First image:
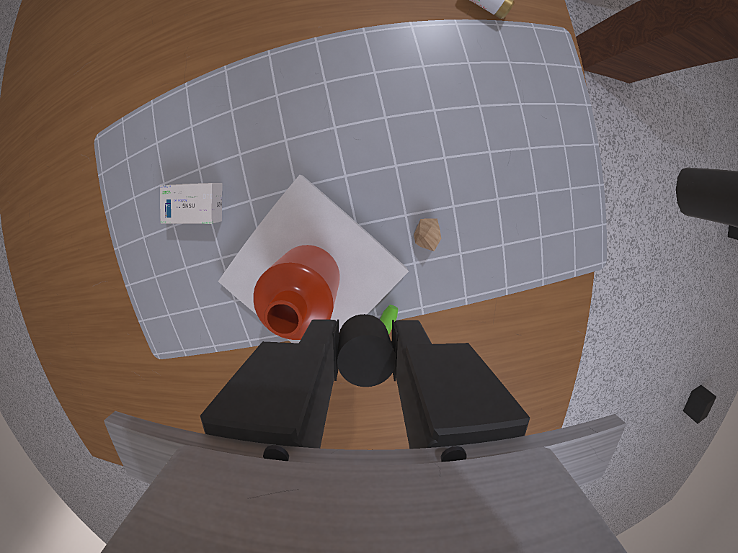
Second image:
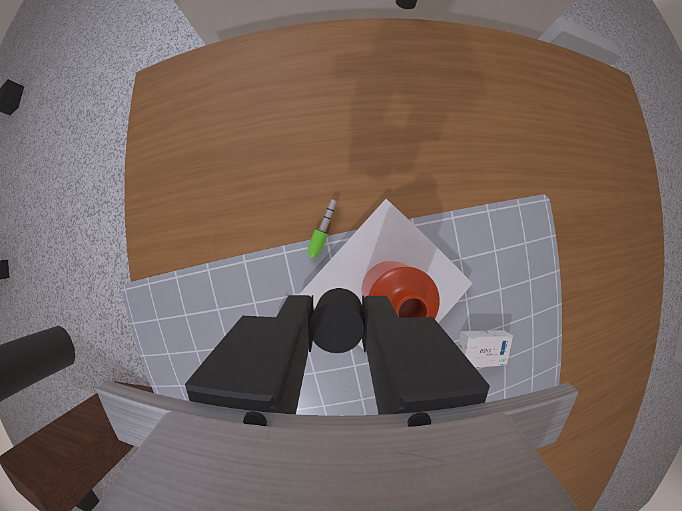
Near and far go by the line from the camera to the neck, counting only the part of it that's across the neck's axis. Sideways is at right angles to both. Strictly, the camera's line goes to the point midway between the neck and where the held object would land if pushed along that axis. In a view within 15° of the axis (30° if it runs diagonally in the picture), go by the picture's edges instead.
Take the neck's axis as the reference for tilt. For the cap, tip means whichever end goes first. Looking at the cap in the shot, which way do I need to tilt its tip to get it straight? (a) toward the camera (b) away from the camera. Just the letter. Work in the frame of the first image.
a

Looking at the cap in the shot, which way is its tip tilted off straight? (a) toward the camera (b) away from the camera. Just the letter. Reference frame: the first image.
b

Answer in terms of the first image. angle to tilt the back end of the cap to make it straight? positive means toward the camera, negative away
-5°

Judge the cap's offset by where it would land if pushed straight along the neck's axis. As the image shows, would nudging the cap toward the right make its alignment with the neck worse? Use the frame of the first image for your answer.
Yes

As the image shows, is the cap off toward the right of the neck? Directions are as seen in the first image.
Yes

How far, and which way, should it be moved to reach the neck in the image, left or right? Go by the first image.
41.9 mm left
